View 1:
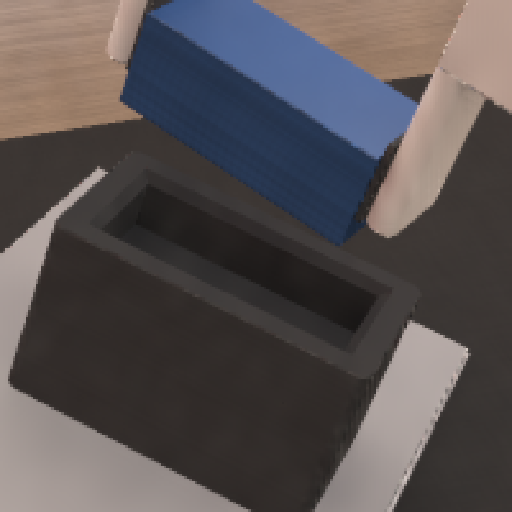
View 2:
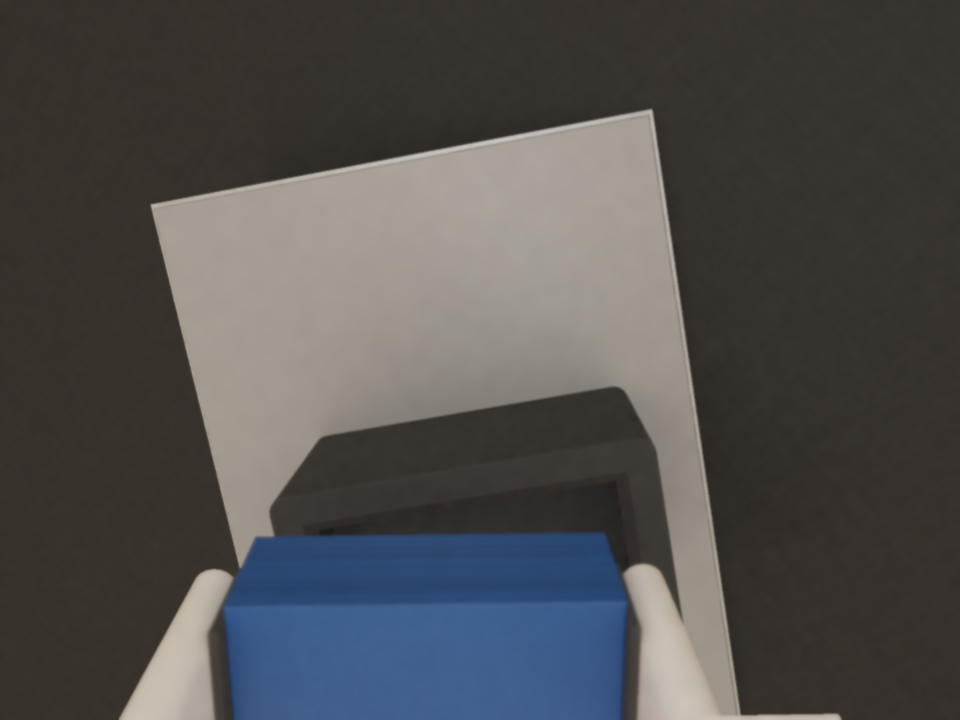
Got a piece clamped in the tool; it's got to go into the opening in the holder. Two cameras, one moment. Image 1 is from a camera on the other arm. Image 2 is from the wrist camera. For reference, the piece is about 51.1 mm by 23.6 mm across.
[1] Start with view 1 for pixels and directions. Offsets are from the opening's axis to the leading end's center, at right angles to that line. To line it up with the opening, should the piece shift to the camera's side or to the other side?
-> the camera's side
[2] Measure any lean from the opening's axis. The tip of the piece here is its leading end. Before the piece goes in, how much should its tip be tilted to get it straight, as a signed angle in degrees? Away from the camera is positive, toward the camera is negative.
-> -5°
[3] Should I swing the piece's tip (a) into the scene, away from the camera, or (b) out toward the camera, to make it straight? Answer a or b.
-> b
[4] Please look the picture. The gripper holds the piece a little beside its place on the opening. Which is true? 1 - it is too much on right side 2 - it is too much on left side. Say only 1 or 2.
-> 2
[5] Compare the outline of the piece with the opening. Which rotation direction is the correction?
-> Counterclockwise
